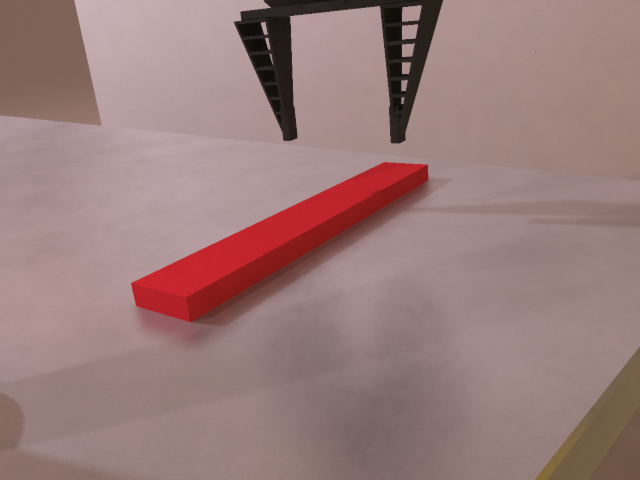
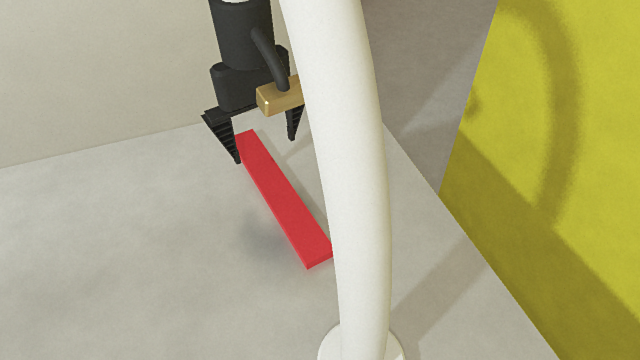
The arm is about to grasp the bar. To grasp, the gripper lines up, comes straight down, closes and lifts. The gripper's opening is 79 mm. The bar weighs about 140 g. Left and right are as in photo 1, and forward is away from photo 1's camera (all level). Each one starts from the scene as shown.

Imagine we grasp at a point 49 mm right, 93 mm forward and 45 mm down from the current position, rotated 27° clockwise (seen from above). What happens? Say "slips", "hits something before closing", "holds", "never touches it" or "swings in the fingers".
slips

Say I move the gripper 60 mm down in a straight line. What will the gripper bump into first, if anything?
The table

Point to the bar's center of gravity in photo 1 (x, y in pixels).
[314, 219]

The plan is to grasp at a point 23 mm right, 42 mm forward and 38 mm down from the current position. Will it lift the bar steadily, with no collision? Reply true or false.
false

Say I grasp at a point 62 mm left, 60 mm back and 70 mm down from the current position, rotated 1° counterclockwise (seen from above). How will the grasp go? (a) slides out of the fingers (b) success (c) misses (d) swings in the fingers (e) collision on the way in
e

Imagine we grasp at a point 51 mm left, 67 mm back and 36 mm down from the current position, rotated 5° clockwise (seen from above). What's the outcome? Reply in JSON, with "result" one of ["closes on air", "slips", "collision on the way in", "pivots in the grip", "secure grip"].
{"result": "closes on air"}

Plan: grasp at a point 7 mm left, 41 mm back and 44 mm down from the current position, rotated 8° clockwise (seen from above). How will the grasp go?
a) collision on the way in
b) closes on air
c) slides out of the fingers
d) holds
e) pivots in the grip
a

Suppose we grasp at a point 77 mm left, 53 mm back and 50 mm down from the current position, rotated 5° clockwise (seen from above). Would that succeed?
No

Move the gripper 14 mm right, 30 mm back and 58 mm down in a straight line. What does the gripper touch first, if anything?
The bar

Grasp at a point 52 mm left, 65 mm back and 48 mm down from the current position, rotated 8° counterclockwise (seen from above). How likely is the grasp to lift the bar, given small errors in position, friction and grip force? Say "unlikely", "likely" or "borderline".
likely

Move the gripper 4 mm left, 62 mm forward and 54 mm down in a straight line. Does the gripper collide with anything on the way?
Yes
